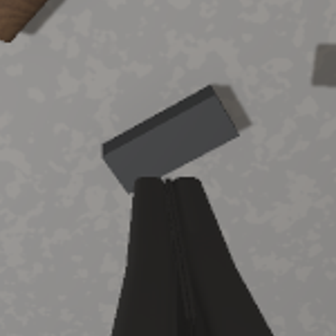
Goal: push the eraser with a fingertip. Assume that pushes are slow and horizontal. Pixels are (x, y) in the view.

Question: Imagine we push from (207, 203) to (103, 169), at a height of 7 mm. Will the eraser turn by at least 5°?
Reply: Yes.
